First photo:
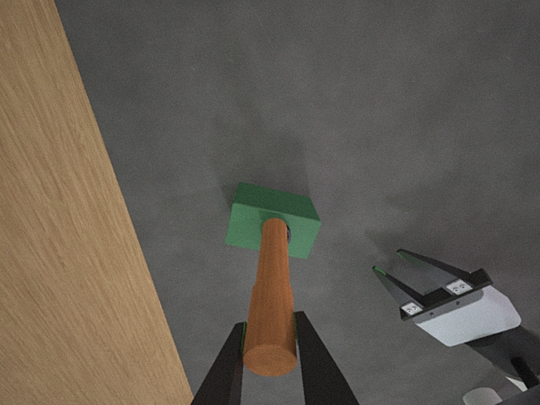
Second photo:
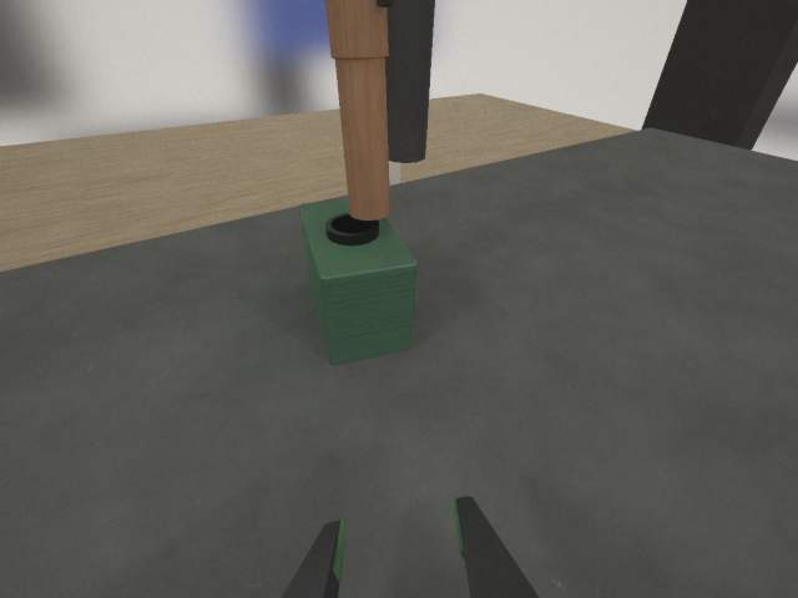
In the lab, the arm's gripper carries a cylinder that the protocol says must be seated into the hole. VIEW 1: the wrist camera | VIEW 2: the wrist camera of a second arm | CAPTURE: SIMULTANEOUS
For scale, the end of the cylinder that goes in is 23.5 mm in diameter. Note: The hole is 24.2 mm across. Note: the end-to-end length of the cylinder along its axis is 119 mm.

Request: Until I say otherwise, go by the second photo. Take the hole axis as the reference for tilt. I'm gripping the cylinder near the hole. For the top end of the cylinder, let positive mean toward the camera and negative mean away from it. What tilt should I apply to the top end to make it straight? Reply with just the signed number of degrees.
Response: 3

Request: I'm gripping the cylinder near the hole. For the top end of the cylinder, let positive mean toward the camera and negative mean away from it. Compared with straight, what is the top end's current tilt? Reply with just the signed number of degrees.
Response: -3

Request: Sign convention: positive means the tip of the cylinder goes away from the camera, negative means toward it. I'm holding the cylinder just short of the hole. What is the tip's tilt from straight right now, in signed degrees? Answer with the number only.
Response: -3

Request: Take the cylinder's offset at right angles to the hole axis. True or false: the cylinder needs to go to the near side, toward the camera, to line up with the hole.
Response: True

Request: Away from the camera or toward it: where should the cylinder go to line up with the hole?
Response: Toward it

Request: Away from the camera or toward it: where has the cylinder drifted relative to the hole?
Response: Away from it

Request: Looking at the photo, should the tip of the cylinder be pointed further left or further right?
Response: It should be pointed further left.

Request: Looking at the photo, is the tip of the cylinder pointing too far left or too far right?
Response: It's pointing too far right.

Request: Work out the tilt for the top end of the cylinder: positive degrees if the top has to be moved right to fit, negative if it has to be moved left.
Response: +2°

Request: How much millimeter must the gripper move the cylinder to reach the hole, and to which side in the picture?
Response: 10.3 mm to the left

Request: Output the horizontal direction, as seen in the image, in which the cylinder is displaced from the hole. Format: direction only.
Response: right
